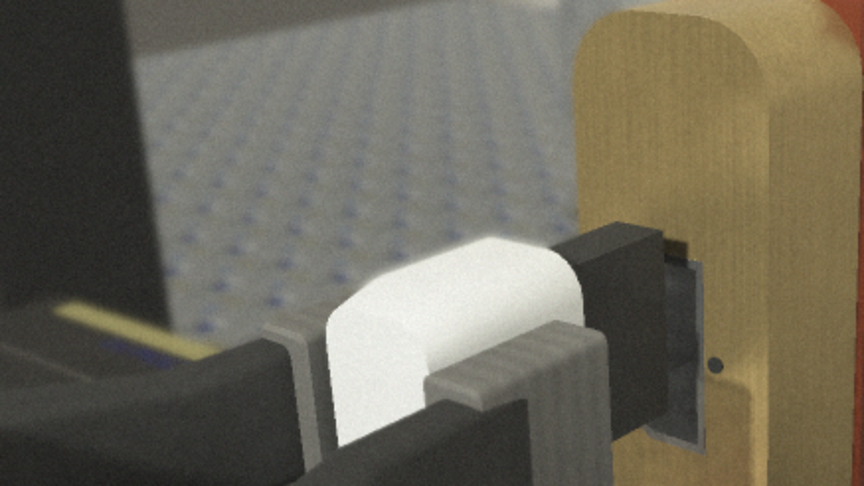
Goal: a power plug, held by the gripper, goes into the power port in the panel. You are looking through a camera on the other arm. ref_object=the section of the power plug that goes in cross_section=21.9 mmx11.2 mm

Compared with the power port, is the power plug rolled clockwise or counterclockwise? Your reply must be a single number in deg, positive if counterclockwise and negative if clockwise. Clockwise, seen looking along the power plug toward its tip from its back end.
+1

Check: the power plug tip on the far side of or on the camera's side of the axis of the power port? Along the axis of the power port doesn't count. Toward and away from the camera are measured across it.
camera's side

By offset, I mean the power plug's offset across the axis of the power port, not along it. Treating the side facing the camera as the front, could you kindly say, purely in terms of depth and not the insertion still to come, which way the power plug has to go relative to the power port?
Toward the back

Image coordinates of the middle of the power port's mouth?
[658, 348]

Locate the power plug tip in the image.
[629, 312]

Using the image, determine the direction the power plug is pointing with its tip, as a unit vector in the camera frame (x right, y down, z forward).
[0.65, -0.29, 0.71]

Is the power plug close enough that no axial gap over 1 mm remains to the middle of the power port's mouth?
no

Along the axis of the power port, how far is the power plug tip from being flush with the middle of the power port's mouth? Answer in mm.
4.8 mm
